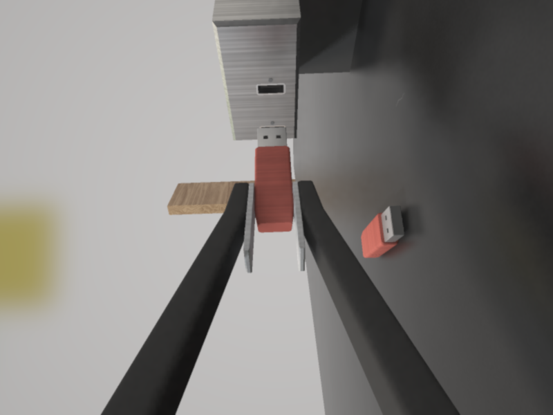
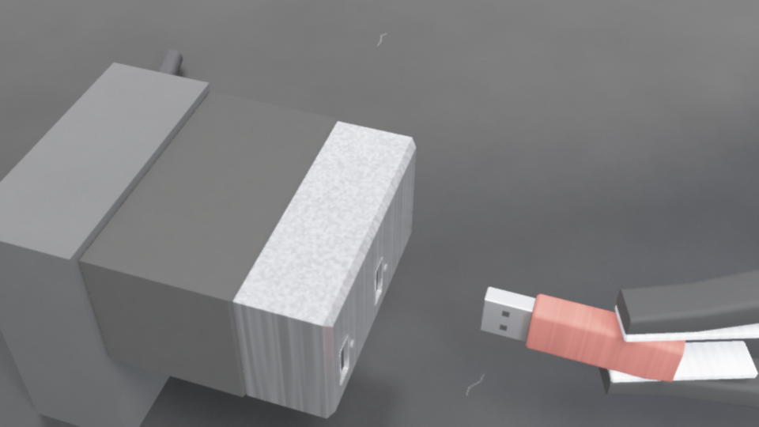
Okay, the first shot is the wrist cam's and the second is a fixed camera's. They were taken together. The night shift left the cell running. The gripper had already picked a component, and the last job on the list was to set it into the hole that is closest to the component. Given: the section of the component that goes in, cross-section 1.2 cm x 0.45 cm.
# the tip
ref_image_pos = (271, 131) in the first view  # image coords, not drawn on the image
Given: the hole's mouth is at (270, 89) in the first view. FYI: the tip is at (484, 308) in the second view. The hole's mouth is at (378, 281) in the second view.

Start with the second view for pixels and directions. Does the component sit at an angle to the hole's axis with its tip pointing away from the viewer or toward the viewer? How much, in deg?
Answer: 0 deg
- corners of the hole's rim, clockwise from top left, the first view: (257, 85), (283, 84), (283, 92), (258, 93)
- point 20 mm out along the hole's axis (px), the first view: (271, 118)
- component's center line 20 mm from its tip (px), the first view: (273, 167)
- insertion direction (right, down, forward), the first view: [-0.03, -0.83, 0.55]
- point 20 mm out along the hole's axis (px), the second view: (454, 300)
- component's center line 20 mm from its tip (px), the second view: (563, 328)
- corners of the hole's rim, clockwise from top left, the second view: (382, 258), (381, 290), (375, 303), (376, 272)
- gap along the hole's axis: 27.6 mm
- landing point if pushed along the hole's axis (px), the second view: (378, 281)
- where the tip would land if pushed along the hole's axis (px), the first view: (270, 89)
